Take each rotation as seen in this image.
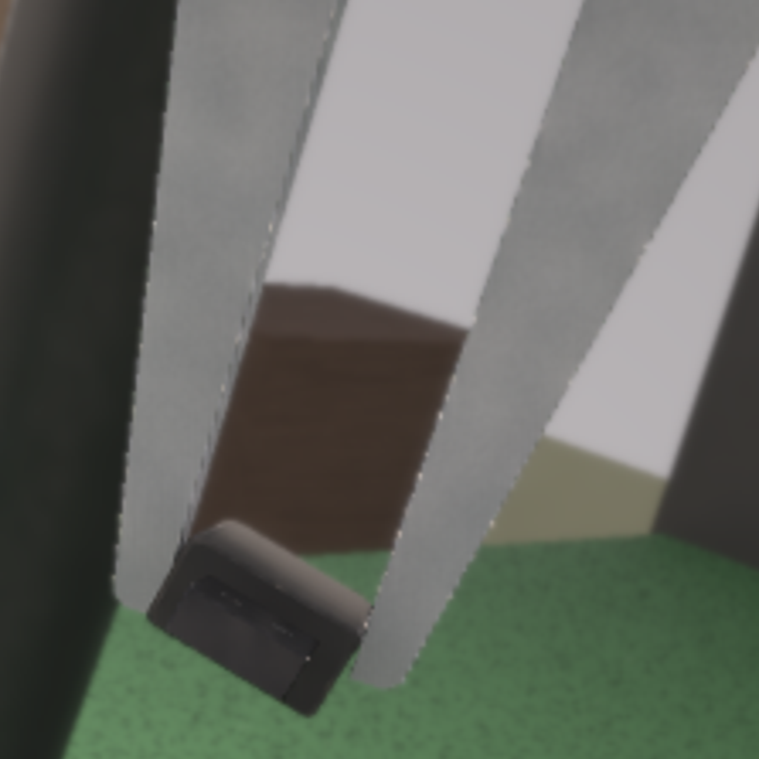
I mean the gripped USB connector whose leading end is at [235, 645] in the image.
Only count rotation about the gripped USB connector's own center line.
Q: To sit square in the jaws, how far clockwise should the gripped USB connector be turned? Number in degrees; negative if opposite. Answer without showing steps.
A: -13
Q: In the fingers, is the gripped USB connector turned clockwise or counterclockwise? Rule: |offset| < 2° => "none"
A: clockwise
